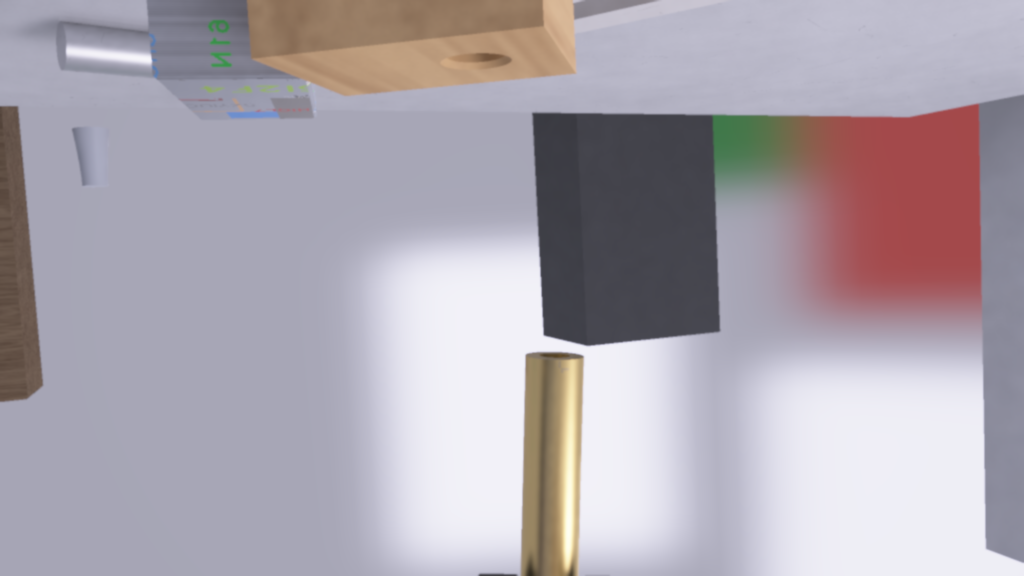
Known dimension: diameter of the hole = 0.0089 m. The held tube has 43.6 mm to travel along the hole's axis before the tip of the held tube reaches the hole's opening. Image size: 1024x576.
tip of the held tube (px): (554, 355)
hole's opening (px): (476, 61)
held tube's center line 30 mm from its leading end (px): (549, 559)
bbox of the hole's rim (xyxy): [446, 54, 505, 68]
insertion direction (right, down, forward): [-0.05, -1.00, -0.06]
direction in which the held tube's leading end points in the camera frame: [0.02, -1.00, -0.06]
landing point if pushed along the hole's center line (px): (539, 46)
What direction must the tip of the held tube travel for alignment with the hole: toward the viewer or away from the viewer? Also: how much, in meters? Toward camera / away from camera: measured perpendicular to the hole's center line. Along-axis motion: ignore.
away, 0.0070 m
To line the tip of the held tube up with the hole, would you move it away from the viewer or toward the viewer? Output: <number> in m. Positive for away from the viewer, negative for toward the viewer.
0.0070
